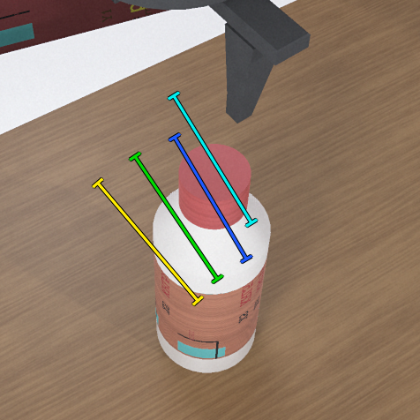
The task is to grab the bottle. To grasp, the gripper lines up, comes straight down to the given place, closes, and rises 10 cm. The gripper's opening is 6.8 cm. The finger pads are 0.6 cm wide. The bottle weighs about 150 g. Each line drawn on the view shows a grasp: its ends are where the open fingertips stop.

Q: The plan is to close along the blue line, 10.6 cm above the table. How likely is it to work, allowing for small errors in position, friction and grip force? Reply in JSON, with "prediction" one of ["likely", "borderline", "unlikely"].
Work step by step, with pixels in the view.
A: Open fingertips: [174, 137] and [246, 259]
Way in: clear.
The fingers overlap it by 2.4 cm from their tips.
Width at the pads: 3.1 cm
Once gripped, the pads press on it about 20° from head-on.
Weight: about 150 g
Center of mass: [209, 270], 0.1 cm horizontally from the middle of where it's gripped
The pads can hold that.
Answer: {"prediction": "likely"}
